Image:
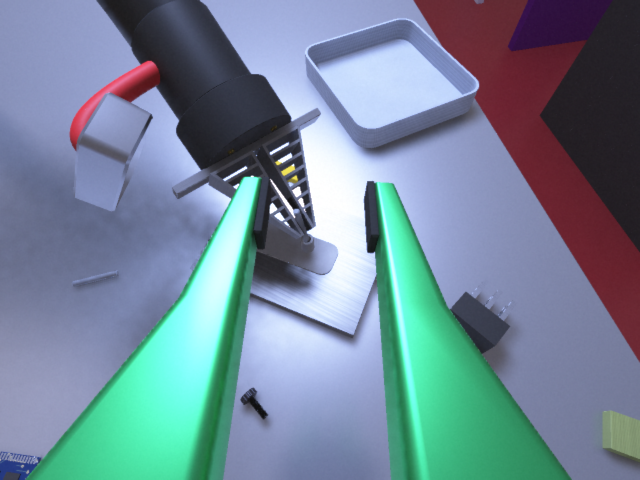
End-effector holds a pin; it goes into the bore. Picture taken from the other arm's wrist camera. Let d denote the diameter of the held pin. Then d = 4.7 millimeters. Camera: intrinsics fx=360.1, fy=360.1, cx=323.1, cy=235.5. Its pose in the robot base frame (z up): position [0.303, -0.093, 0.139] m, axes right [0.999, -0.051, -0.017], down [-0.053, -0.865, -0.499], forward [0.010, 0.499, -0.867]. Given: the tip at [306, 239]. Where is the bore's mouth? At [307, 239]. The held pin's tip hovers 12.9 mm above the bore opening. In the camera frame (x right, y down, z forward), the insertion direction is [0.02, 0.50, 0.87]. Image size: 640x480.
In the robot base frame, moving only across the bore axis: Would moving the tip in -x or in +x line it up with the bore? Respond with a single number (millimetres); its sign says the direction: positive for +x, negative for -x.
-0.1
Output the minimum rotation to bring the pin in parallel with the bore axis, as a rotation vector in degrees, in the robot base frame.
[4, 8, 0]
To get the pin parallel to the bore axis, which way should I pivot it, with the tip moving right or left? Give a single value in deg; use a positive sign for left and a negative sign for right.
8
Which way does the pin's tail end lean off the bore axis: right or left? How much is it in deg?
left, 8°
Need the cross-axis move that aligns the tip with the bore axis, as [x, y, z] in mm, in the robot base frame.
[-0.1, 7.9, 0.0]
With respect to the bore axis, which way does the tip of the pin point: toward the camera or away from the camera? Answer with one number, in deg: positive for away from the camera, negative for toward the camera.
-5
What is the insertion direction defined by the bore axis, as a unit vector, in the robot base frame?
[0.00, 0.00, -1.00]
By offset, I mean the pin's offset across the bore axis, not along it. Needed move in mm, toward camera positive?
-7.8 mm
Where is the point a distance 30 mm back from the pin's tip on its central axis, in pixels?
[297, 216]
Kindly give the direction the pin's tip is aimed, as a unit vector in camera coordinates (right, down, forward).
[0.16, 0.55, 0.82]
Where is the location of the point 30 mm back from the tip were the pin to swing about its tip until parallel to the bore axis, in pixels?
[303, 218]
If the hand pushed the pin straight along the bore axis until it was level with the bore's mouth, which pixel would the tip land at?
[307, 247]
